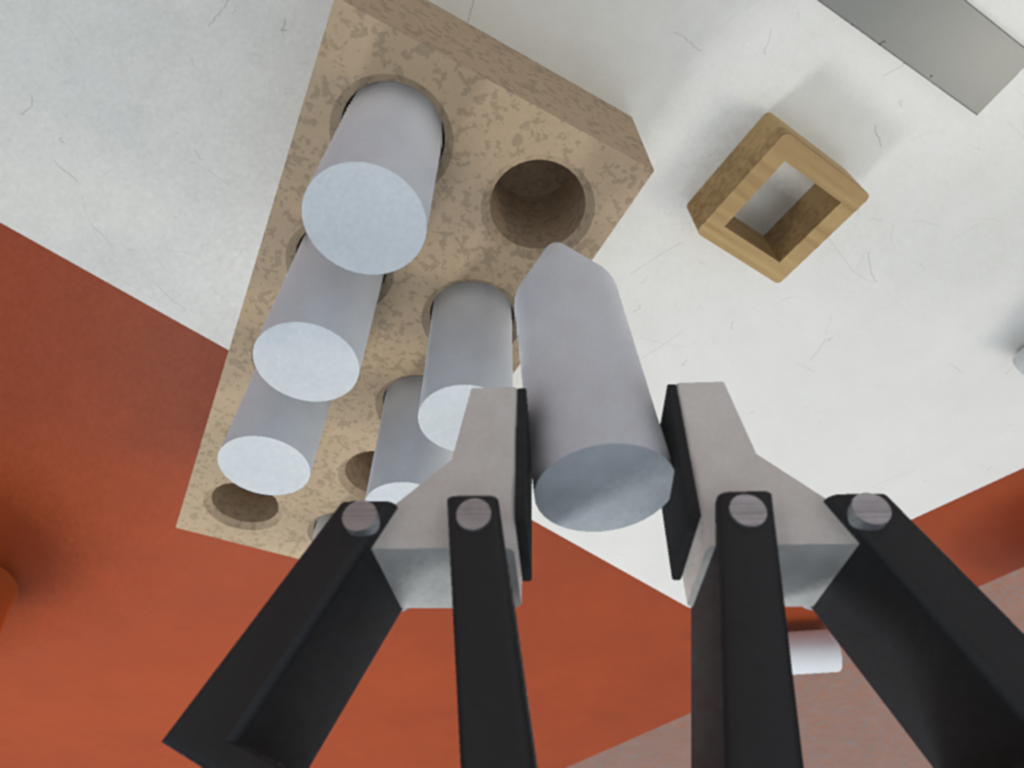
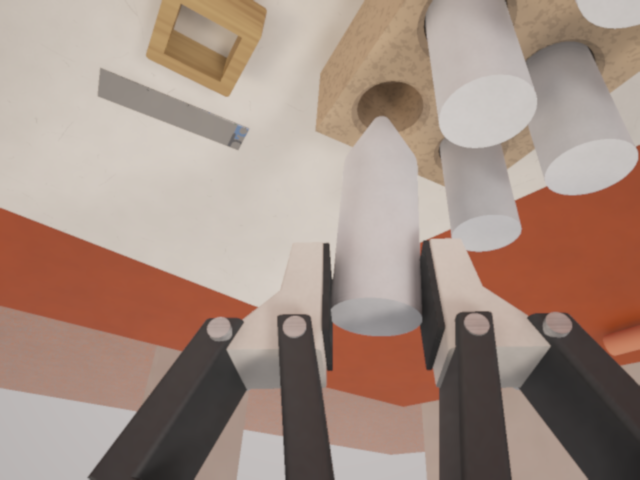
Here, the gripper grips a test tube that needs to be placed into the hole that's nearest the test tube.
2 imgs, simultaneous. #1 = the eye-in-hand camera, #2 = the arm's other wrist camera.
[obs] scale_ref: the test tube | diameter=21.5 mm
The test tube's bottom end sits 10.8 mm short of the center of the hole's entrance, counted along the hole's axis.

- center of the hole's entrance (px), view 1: (537, 210)
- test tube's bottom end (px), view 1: (555, 252)
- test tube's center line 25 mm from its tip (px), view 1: (569, 319)
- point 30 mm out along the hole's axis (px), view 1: (544, 279)
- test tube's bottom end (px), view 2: (381, 123)
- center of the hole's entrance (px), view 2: (390, 113)
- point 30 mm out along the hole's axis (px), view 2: (393, 179)
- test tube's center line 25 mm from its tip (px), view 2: (379, 181)
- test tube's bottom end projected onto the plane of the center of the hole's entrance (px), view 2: (380, 100)
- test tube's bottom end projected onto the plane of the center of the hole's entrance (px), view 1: (553, 229)
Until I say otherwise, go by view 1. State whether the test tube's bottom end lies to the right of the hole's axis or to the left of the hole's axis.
right
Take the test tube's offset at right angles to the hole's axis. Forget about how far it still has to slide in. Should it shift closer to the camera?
Yes
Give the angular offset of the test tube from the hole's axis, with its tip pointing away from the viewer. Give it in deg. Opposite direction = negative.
-1
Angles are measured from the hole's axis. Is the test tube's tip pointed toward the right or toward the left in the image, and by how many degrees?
Toward the left, 3°
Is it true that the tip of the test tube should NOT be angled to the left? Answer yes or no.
yes
